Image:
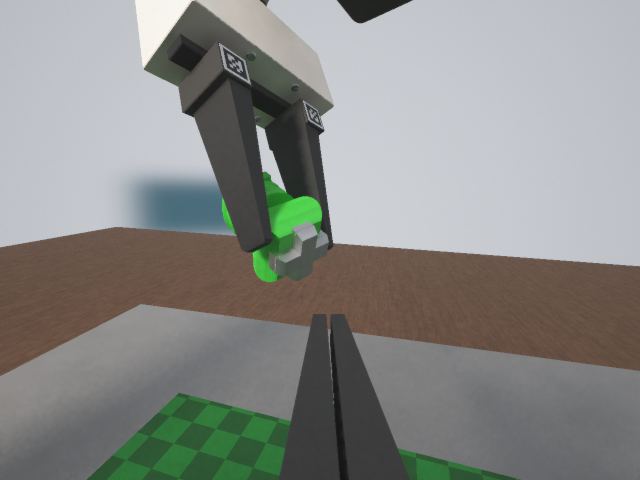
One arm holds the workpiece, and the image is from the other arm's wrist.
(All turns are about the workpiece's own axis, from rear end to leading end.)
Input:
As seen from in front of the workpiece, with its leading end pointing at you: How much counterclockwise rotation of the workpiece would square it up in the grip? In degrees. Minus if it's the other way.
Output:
-30

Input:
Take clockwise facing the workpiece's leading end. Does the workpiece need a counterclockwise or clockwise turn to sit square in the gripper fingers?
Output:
clockwise
